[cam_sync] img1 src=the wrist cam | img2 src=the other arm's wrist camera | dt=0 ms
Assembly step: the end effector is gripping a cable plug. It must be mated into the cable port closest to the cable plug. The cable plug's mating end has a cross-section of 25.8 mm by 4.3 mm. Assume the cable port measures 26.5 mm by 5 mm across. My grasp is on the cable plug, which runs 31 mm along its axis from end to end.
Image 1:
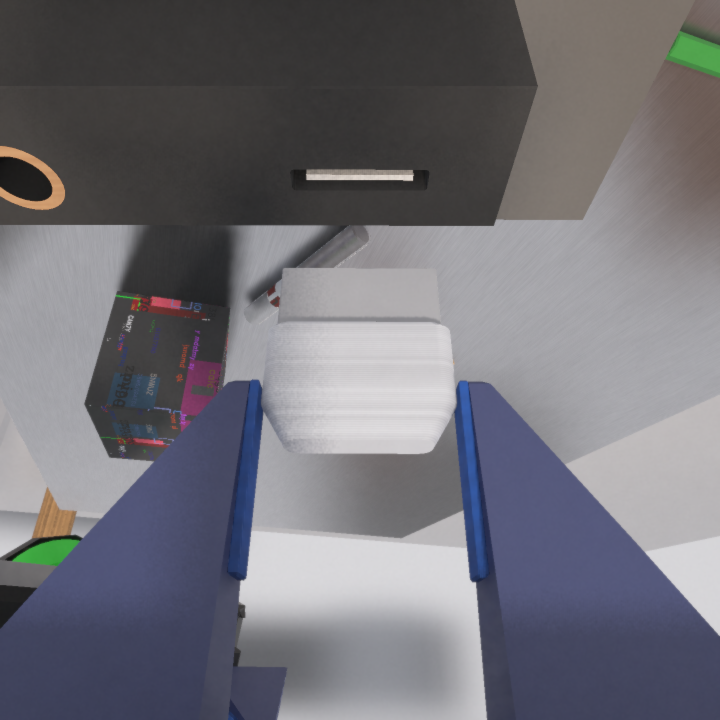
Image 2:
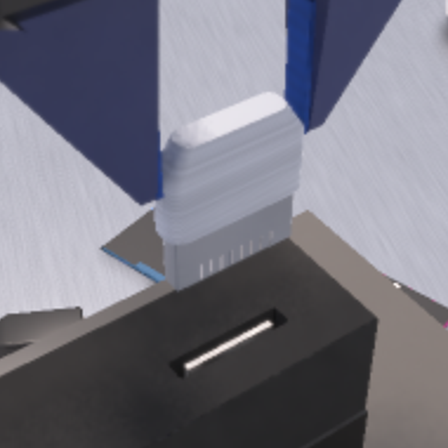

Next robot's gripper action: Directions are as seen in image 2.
It's lined up and straight, so push it straight in.

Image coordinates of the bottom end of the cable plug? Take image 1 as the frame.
(359, 275)

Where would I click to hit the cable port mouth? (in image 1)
(359, 180)

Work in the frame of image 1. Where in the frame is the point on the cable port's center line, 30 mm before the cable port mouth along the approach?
(359, 307)

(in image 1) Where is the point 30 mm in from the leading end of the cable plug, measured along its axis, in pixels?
(358, 440)

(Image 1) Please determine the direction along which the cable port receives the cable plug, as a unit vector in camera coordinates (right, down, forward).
[0.01, -0.87, 0.49]

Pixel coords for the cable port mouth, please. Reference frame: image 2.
(229, 341)

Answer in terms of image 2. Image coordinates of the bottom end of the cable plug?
(229, 257)

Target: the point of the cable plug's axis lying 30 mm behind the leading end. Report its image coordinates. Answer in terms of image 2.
(229, 124)

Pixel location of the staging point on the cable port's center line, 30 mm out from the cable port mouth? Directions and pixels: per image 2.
(229, 229)

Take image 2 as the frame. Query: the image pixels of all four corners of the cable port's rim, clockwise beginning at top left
(166, 363), (274, 306), (289, 321), (180, 379)

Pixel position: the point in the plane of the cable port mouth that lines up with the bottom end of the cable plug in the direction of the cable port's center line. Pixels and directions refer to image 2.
(229, 341)

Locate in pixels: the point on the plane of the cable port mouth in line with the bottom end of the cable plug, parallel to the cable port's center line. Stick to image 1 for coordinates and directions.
(359, 180)
